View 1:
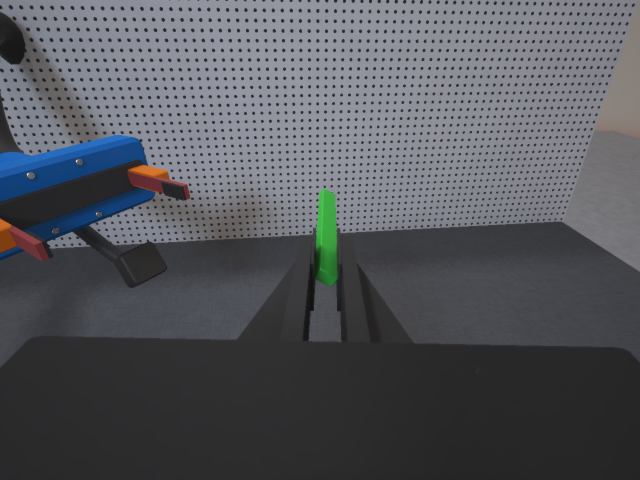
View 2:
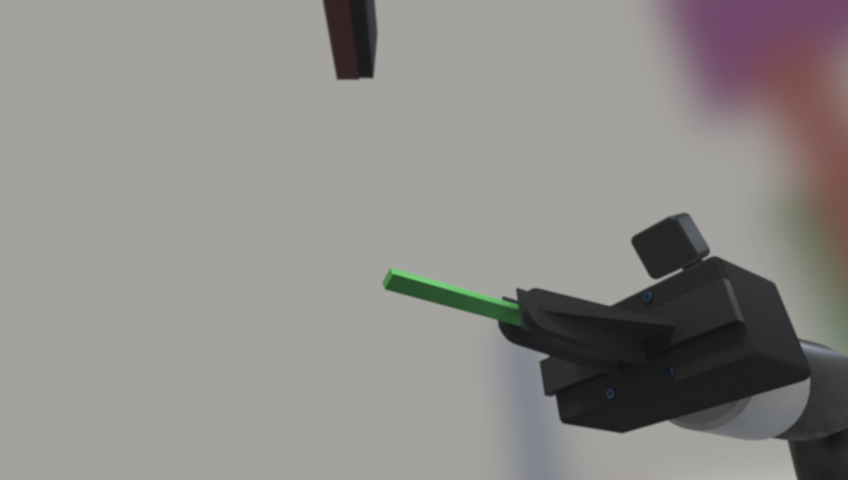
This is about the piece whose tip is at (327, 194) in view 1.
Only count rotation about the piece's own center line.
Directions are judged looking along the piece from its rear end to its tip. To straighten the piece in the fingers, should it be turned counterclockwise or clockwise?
counterclockwise
